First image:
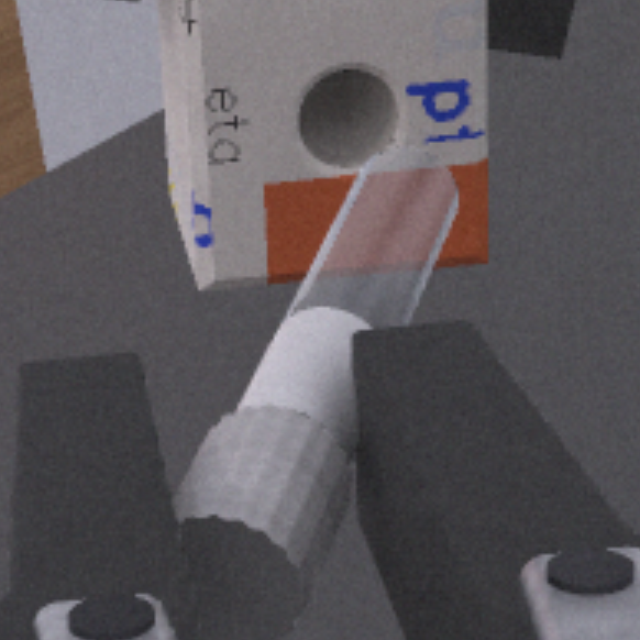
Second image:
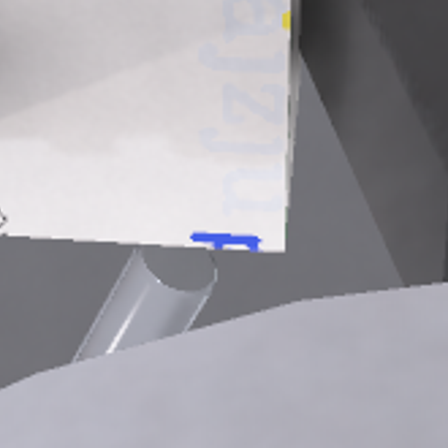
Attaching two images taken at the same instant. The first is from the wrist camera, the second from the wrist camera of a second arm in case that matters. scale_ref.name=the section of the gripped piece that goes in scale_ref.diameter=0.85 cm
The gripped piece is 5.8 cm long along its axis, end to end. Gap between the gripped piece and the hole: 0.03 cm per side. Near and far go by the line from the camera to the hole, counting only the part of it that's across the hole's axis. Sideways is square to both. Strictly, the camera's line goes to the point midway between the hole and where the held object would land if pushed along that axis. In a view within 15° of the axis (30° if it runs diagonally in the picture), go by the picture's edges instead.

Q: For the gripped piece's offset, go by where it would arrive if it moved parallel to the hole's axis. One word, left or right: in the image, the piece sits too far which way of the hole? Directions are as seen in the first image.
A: right

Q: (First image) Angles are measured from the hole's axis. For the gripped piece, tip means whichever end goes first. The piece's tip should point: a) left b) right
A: a
